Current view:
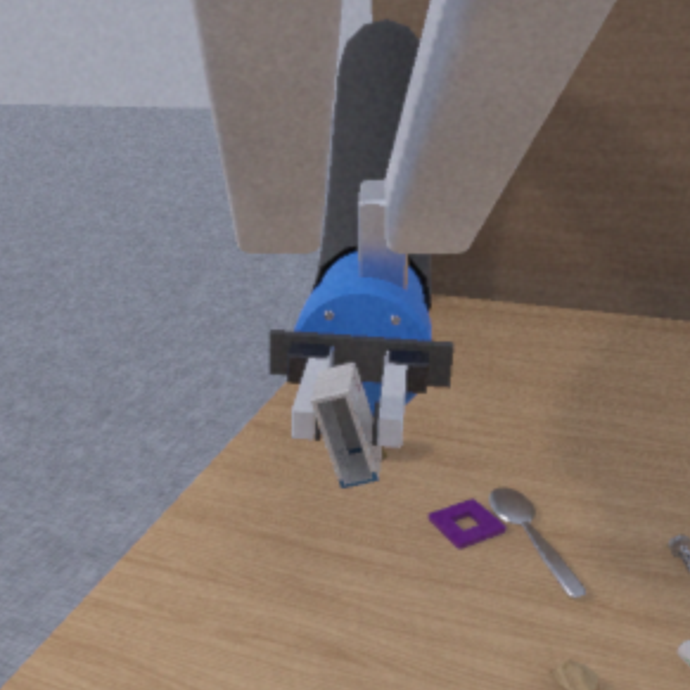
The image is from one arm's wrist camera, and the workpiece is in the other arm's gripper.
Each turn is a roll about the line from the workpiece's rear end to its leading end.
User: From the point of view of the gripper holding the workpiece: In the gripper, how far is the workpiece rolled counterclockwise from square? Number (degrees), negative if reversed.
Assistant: -20

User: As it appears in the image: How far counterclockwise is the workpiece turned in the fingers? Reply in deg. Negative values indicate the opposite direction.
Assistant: 20

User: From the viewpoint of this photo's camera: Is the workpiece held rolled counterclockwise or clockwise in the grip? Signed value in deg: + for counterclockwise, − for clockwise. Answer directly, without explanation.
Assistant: 20
